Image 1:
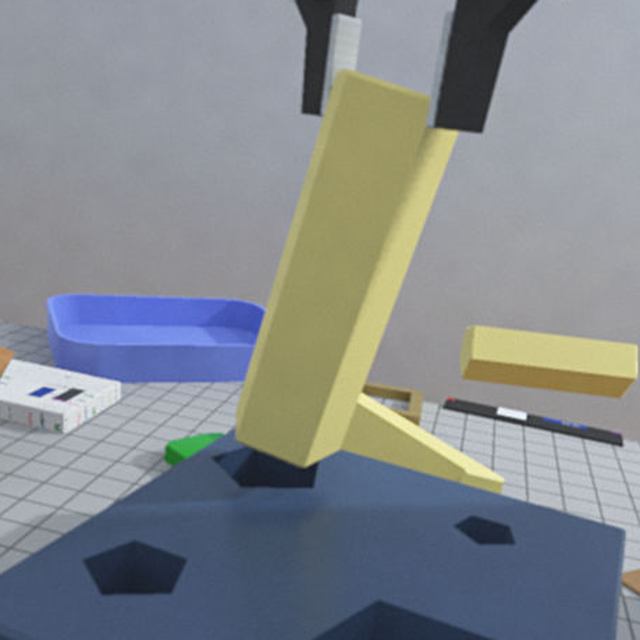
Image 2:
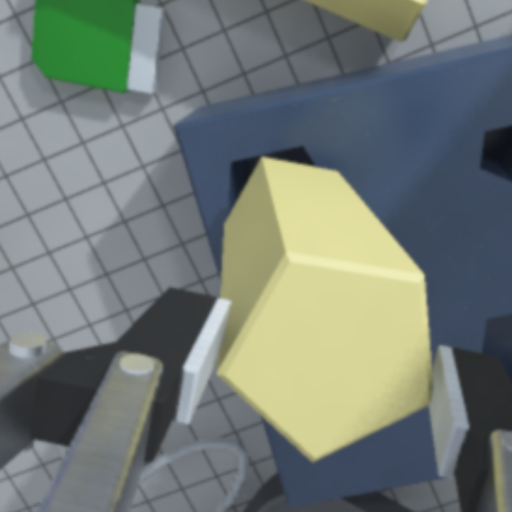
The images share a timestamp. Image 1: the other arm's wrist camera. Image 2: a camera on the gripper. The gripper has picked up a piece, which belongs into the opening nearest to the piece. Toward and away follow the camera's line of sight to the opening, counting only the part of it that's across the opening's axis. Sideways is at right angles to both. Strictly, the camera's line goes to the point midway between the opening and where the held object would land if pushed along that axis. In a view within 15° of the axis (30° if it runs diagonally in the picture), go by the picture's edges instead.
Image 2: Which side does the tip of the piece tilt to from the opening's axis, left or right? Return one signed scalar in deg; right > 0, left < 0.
-8
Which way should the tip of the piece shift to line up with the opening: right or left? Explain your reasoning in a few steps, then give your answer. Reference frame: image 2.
Tip at [289, 214], opening at [279, 202]
Gap along the axis ≈ 12.5 mm
Pushed straight in, it lands at [293, 204]
Its miss has a component of 13.2 px right
Scale that way ≈ 2.99 px/mm
Offset = 13.2 / 2.99 = 4.4 mm
Final answer: left
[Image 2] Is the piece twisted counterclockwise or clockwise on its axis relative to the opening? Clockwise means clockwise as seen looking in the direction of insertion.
clockwise
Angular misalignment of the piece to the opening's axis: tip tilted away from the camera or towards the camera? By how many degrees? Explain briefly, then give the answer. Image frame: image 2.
Tip at [289, 214]
50 mm back along its center line: [303, 256]
If it were straight, that would be at [269, 270]
The difference has a component of 24.0 px towards the camera
At about 3.66 px/mm, that's 24.0 / 3.66 = 6.6 mm
Its tail end leans asin(6.6 / 50) = 8° that way, so its tip points away from the camera
Final answer: away, 8°
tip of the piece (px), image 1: [281, 438]
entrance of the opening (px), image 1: [268, 466]
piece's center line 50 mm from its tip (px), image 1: [327, 302]
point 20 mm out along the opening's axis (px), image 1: [274, 413]
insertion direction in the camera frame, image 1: [-0.11, 0.91, 0.40]
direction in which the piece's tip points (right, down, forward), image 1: [-0.29, 0.86, 0.43]
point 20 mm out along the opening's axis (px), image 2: [272, 219]
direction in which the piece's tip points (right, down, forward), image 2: [-0.16, -0.21, 0.96]
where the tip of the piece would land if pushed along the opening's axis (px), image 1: [277, 471]
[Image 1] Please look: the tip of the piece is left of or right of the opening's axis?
right
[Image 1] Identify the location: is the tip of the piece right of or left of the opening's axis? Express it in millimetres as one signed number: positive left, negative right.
-3.3
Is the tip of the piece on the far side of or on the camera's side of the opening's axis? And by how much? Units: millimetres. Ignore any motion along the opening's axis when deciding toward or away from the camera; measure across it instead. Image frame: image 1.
camera's side, 3.1 mm
